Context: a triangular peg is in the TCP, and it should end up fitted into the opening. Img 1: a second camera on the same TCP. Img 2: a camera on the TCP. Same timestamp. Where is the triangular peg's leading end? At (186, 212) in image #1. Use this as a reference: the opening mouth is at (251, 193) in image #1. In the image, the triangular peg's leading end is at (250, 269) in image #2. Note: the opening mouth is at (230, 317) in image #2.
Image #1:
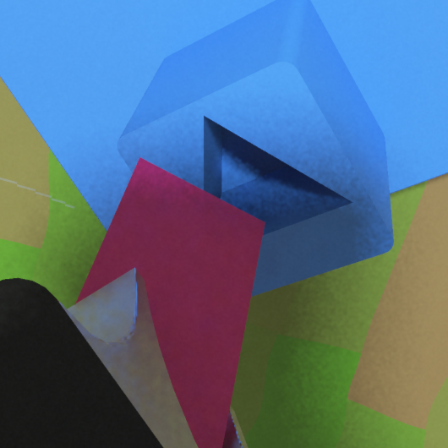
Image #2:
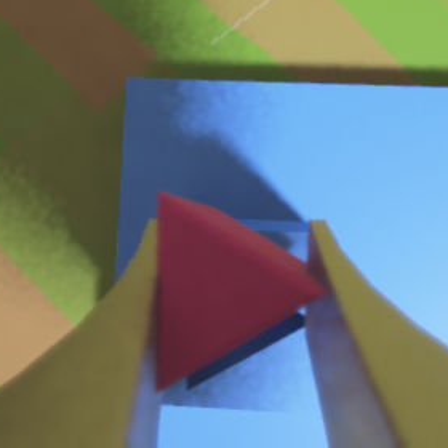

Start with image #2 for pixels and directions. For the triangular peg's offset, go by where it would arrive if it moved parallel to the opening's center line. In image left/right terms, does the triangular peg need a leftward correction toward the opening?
Yes
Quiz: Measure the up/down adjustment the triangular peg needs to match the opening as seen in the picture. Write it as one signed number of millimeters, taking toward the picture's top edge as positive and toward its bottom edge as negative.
-9.2 mm
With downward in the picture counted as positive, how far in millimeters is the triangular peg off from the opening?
-9.2 mm
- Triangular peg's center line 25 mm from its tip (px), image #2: (237, 277)
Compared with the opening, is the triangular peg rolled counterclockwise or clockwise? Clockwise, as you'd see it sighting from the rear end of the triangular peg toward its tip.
Counterclockwise
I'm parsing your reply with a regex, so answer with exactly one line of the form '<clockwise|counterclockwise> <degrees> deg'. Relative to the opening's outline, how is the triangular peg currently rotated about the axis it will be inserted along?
counterclockwise 2.0 deg
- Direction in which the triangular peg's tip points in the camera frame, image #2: [0.14, 0.23, 0.96]
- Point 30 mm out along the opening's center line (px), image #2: (224, 357)
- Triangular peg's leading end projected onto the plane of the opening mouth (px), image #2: (250, 266)
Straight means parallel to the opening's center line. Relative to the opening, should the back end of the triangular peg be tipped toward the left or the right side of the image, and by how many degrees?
Toward the right side, 4.6 degrees
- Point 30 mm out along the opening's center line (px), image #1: (226, 313)
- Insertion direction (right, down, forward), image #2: [0.06, 0.16, 0.99]
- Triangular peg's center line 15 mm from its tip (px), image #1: (165, 276)
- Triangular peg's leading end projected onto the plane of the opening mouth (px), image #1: (191, 197)
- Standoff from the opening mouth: 4.8 mm
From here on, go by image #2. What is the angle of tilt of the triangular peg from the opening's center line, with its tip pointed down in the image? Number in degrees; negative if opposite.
4.5
